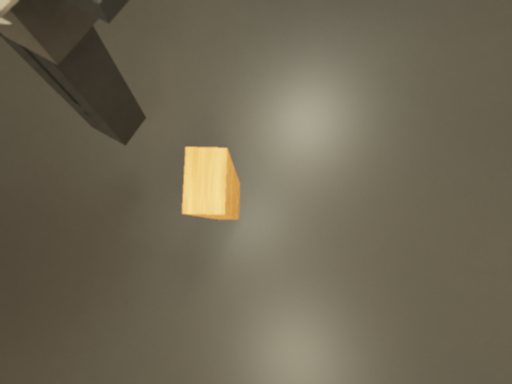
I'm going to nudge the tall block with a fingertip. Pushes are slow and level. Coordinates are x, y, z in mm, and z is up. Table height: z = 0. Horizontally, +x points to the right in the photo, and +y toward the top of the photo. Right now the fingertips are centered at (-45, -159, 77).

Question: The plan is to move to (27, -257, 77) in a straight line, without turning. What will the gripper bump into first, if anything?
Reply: The tall block
